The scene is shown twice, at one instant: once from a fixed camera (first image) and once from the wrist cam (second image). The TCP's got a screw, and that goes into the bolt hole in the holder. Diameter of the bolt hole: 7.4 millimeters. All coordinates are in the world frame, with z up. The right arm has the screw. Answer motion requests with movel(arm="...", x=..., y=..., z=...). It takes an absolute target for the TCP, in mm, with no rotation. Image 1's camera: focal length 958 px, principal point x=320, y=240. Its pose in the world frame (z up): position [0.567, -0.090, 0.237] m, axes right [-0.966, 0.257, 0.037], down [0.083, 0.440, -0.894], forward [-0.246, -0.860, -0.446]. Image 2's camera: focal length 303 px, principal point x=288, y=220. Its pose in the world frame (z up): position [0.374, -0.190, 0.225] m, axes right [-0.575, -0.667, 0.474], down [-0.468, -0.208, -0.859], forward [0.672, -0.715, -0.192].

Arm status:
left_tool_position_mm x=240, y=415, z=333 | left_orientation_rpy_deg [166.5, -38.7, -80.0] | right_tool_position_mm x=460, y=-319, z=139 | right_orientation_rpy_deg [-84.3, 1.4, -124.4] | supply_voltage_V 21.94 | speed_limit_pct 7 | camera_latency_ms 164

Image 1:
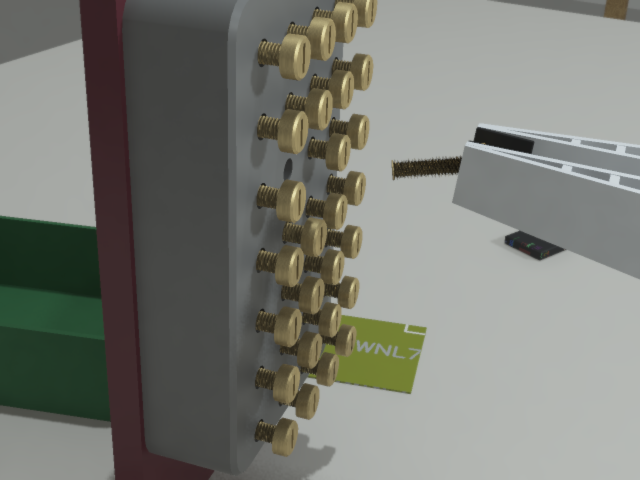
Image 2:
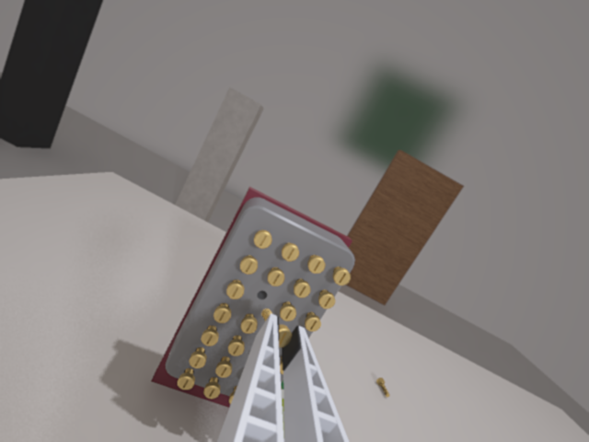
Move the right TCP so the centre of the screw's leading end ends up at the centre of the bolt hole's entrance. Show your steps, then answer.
Now at x=460, y=-319, z=139
Move by x=25, y=-19, z=-6
x: 460 + 25 = 485
y: -319 - 19 = -338
z: 139 - 6 = 133
Final answer: movel(arm="right", x=485, y=-338, z=133)
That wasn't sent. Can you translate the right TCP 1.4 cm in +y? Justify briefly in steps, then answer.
Now at x=460, y=-319, z=139
Move by x=0, y=14, z=0
x: 460 + 0 = 460
y: -319 + 14 = -305
z: 139 + 0 = 139
Final answer: movel(arm="right", x=460, y=-305, z=139)
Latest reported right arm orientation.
[-84.3, 1.4, -124.4]
